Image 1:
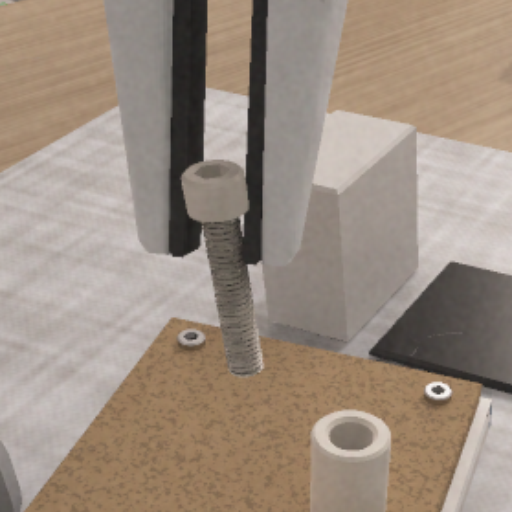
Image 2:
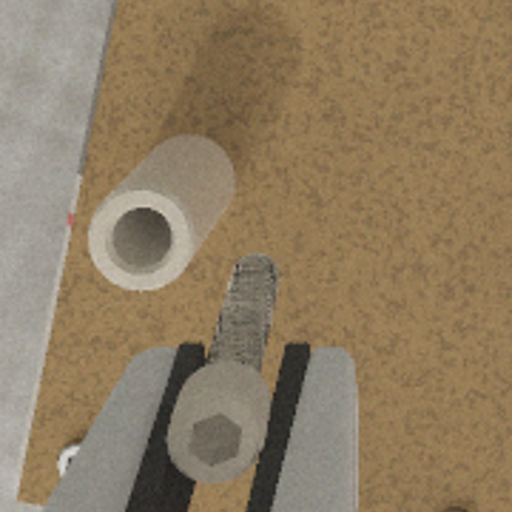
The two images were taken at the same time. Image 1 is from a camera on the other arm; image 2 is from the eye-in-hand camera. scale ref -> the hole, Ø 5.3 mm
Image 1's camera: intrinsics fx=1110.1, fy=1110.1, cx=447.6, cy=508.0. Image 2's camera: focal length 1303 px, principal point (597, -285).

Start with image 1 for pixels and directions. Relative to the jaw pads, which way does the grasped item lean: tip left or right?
Right
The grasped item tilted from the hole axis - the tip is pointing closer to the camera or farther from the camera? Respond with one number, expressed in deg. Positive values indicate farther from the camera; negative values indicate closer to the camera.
-3
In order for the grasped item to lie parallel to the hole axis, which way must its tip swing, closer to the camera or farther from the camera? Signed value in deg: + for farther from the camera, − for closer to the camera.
3
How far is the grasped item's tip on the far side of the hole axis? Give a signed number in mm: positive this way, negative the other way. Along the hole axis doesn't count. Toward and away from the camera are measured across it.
1.4
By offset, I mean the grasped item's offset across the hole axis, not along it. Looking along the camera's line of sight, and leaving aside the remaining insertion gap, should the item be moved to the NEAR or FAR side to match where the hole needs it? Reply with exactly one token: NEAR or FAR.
NEAR
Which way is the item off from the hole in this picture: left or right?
left
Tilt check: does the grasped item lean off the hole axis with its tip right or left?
Right
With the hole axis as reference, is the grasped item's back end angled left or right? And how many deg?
Left, 7°
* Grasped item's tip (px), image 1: (246, 368)
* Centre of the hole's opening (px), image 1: (351, 433)
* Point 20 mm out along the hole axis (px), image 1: (357, 286)
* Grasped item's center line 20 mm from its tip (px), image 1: (217, 200)
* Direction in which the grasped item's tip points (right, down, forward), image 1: [0.03, 0.76, 0.66]
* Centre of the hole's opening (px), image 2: (140, 239)
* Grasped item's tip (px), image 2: (256, 275)
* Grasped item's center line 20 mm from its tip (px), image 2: (222, 413)
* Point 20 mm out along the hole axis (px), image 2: (50, 348)
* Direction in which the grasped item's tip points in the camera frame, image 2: [-0.15, -0.04, 0.99]
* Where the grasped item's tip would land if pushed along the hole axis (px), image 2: (278, 236)
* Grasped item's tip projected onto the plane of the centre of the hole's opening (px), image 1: (248, 424)
